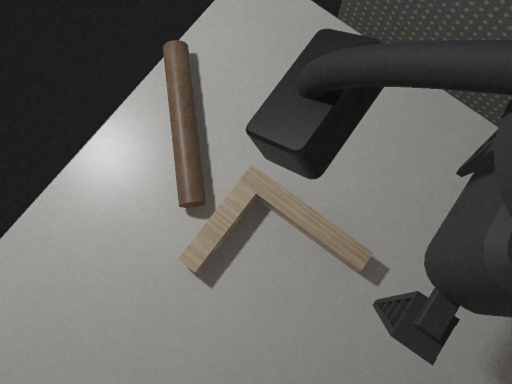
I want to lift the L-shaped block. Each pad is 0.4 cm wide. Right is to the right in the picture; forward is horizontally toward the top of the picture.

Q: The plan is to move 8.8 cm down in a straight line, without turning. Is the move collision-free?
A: Yes.
